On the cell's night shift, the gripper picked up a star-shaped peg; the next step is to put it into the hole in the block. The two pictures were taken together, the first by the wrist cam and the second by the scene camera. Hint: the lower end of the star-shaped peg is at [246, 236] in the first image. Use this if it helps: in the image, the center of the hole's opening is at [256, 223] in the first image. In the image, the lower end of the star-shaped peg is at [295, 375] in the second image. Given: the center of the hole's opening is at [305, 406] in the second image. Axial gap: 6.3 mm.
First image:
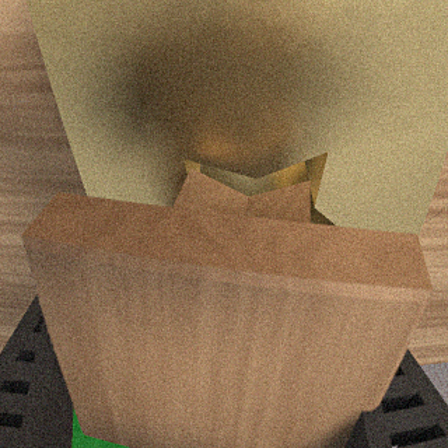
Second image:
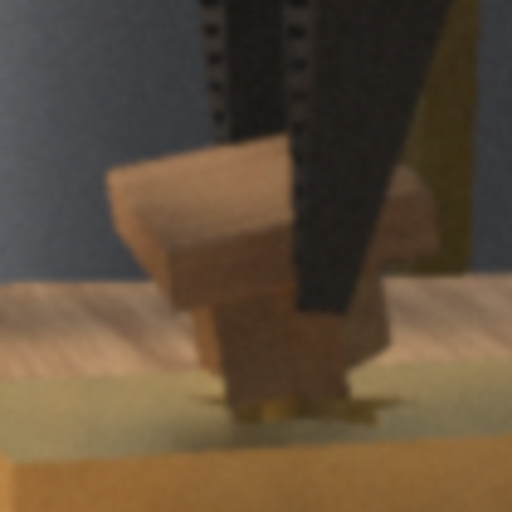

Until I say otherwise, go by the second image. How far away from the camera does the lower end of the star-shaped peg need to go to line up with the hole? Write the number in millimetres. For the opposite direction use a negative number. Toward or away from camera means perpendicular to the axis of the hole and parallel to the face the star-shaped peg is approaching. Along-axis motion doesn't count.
3.3
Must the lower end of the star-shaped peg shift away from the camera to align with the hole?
yes
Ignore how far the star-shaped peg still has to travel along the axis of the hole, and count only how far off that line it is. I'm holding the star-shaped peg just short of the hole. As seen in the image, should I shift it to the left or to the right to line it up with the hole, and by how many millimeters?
To the right, 2.0 mm
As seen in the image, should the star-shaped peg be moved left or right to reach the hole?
Right
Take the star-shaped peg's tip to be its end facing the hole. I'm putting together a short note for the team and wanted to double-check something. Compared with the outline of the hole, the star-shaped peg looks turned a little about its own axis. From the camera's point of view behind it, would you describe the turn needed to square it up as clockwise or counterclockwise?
Counterclockwise
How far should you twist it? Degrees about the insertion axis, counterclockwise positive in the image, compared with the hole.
+4
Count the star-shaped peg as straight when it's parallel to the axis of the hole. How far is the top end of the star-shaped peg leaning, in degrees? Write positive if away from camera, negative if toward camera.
-13°
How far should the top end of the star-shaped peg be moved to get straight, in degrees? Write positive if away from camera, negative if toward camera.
+13°
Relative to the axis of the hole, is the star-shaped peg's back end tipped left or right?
left
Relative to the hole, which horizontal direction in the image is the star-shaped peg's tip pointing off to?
Right
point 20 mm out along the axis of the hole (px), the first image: [261, 301]
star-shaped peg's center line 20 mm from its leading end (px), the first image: [230, 306]
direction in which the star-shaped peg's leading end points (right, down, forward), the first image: [0.24, -0.47, 0.85]
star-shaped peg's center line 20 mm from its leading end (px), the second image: [280, 275]
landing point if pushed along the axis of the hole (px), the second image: [294, 409]
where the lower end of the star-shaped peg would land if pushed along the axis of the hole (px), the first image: [244, 214]
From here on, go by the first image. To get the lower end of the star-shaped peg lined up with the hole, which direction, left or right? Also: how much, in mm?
2.4 mm right
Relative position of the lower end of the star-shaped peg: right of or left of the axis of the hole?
left
